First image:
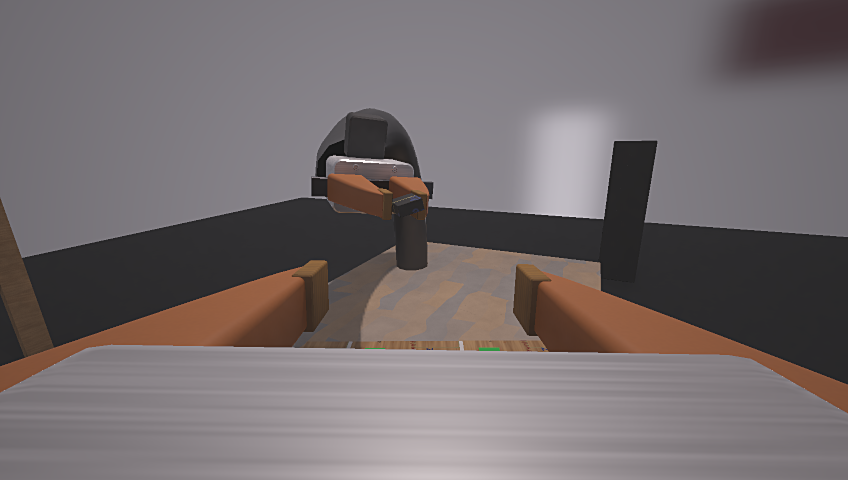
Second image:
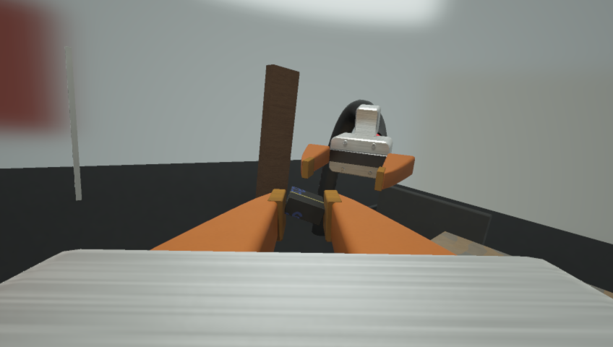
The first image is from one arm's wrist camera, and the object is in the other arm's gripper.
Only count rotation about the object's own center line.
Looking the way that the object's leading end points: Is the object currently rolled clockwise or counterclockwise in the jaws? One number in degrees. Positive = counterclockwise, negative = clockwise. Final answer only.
-18.8
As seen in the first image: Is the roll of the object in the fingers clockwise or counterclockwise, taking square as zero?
counterclockwise
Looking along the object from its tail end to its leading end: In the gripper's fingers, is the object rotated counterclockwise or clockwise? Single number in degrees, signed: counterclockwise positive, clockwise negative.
-18.8
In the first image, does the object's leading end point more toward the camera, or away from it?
toward
